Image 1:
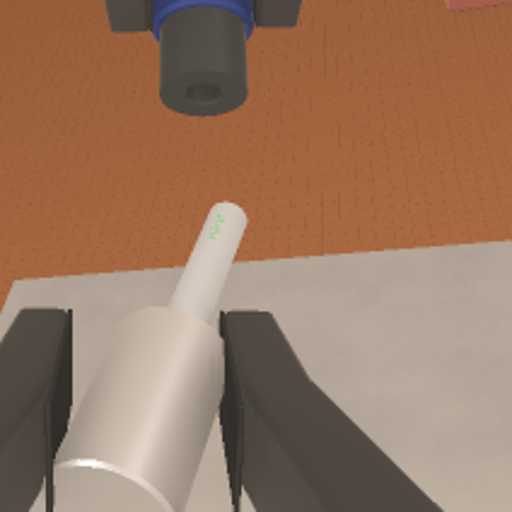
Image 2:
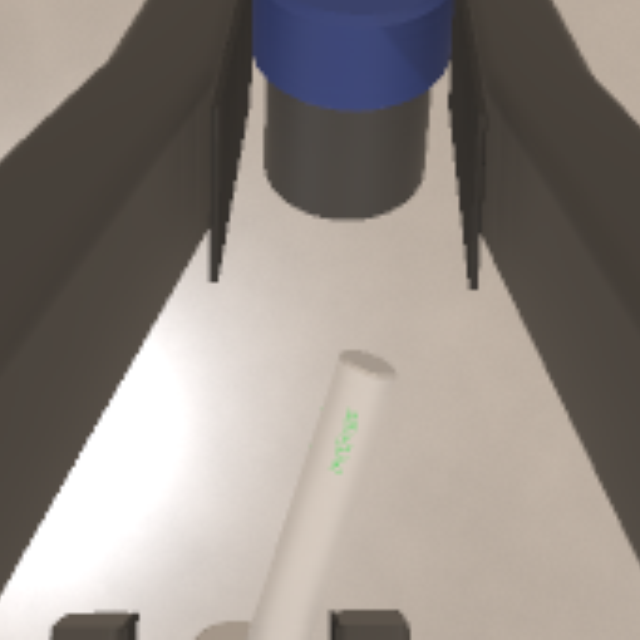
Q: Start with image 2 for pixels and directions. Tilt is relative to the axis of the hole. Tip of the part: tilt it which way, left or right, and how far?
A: 15.1° to the left
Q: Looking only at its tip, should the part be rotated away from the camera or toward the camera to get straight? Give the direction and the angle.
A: Toward the camera, 30.3°
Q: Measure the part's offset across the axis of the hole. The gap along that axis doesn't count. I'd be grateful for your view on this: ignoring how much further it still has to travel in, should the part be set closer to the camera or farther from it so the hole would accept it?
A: farther
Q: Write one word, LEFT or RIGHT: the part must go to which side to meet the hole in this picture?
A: LEFT
